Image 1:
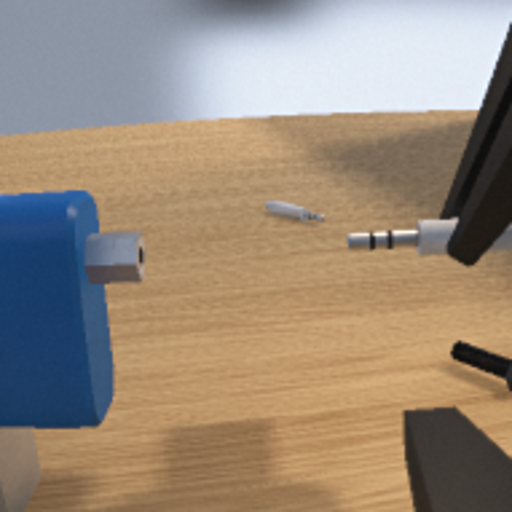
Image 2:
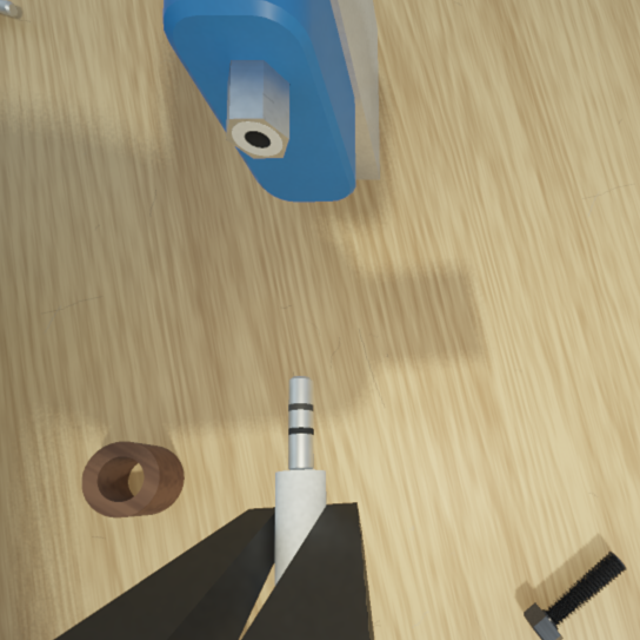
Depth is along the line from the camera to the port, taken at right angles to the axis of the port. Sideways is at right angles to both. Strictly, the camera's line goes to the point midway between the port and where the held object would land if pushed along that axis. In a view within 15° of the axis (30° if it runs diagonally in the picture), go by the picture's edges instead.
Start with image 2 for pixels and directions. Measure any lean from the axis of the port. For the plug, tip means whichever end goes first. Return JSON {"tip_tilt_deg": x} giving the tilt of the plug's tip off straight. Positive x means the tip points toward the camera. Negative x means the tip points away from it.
{"tip_tilt_deg": -2}

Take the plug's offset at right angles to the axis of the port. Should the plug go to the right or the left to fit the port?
It should go to the left.

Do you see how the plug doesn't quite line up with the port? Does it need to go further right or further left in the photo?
It needs to go further left.
